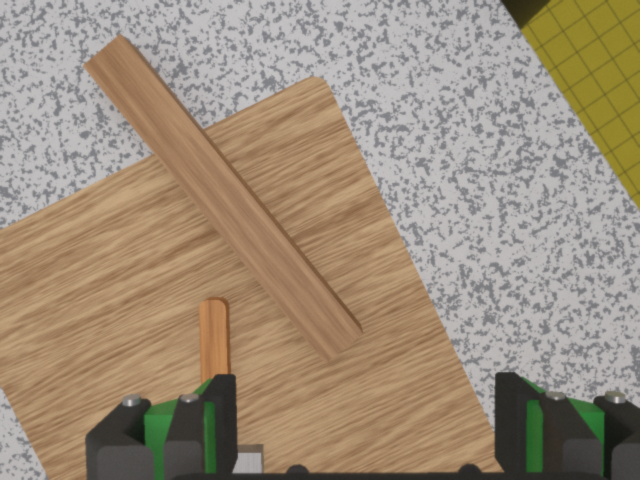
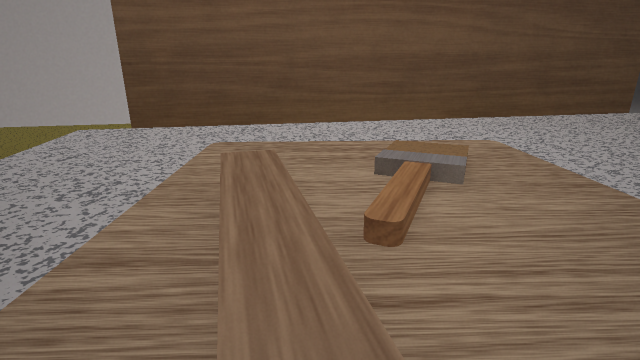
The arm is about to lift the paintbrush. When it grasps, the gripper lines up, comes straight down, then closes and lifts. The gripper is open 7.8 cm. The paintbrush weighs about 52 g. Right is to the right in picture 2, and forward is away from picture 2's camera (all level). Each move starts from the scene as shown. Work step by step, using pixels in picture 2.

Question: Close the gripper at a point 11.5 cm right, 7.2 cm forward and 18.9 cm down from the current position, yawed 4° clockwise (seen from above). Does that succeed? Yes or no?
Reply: Open fingertips: (355, 158) and (460, 171)
Their height above the table: 0.6 cm
Way in: a finger hits the paintbrush at (465, 158).
Answer: No

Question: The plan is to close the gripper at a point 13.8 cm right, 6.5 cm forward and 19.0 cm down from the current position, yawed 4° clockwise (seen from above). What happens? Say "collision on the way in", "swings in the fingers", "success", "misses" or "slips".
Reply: Open fingertips: (385, 162) and (498, 176)
Their height above the table: 0.5 cm
Way in: a finger hits the paintbrush at (379, 156).
Answer: collision on the way in

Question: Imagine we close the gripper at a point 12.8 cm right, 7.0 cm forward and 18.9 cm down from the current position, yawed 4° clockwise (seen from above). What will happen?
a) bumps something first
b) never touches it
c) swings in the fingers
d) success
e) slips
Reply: Open fingertips: (371, 159) and (480, 172)
Their height above the table: 0.6 cm
Way in: clear.
The fingers overlap it by 0.7 cm from their tips.
Width at the pads: 6.1 cm
Once gripped, the pads press on it head-on.
Weight: about 52 g
Center of mass: (418, 168), 1.4 cm horizontally from the middle of where it's gripped
The pads can hold that.
Answer: d

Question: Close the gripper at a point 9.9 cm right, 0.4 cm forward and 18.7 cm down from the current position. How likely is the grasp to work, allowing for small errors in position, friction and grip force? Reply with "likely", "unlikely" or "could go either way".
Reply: Open fingertips: (336, 185) and (479, 205)
Their height above the table: 0.7 cm
Way in: clear.
The fingers overlap it by 0.5 cm from their tips.
Width at the pads: 1.7 cm
Once gripped, the pads press on it head-on.
Weight: about 52 g
Center of mass: (418, 168), 6.1 cm horizontally from the middle of where it's gripped
The pads can hold that.
Answer: likely

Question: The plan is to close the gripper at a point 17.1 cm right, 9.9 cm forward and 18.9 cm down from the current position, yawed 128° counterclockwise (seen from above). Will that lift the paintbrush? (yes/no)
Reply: Open fingertips: (439, 145) and (501, 168)
Their height above the table: 0.6 cm
Way in: clear.
The fingers overlap it by 0.6 cm from their tips.
They meet a corner or a slope.
That's too steep for friction to hold.
Answer: no

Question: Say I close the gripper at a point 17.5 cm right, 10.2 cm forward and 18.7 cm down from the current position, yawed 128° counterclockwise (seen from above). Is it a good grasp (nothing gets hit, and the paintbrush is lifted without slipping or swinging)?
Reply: Open fingertips: (442, 142) and (504, 164)
Their height above the table: 0.8 cm
Way in: clear.
The fingers overlap it by 0.4 cm from their tips.
They meet a corner or a slope.
That's too steep for friction to hold.
Answer: No.
